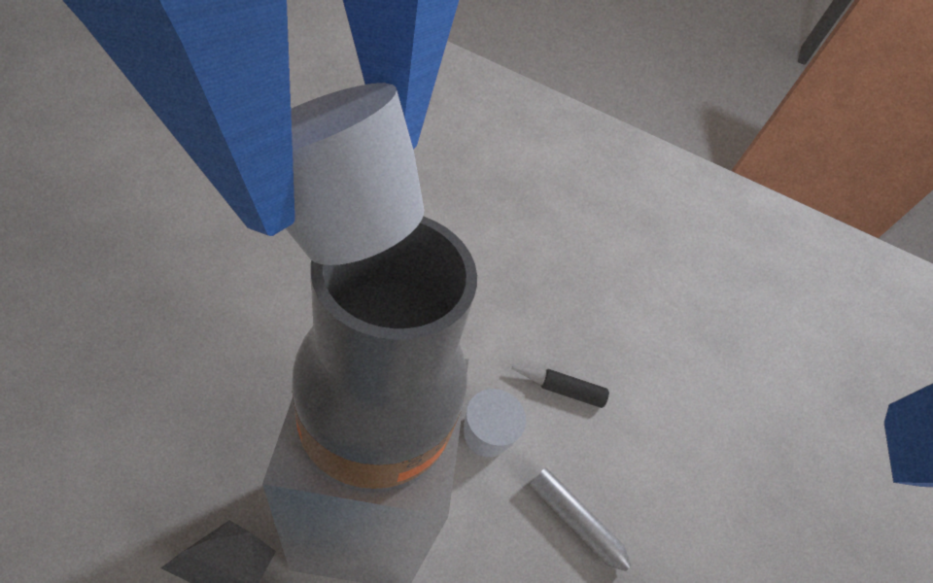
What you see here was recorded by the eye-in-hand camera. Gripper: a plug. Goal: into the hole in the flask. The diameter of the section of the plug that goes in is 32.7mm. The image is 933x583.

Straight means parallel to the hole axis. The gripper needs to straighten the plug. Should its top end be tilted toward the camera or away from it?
toward
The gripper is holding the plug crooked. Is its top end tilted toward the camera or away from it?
away
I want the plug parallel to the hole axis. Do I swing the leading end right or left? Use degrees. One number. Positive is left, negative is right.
26
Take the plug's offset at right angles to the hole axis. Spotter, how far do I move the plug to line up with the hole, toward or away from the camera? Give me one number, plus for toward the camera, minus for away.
+4.8 mm
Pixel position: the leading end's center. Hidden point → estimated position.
(365, 228)
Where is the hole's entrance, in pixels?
(396, 269)
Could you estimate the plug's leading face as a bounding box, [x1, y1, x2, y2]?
[306, 196, 424, 264]
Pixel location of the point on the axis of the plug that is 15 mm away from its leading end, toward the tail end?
(337, 168)
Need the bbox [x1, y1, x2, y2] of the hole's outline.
[323, 217, 466, 328]
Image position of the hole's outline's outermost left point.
(323, 261)
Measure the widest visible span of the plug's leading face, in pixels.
125
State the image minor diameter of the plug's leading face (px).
52
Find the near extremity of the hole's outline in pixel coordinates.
(392, 328)
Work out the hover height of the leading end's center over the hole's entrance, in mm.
7.5
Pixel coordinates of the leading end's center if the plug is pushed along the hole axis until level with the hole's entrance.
(363, 250)
